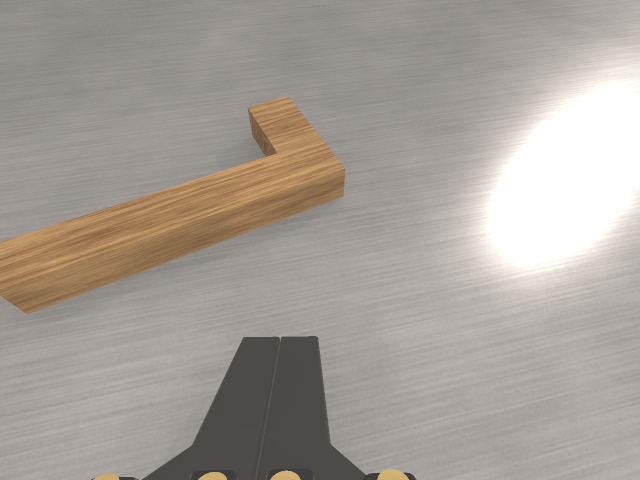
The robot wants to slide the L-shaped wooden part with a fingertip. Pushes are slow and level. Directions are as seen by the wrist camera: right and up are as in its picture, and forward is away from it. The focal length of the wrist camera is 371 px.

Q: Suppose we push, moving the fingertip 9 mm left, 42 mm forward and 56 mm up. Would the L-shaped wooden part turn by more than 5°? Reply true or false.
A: true

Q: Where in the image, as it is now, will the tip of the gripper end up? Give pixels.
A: (268, 176)

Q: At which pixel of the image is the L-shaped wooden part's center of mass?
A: (215, 196)

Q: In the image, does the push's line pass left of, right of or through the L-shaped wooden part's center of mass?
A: Right of it
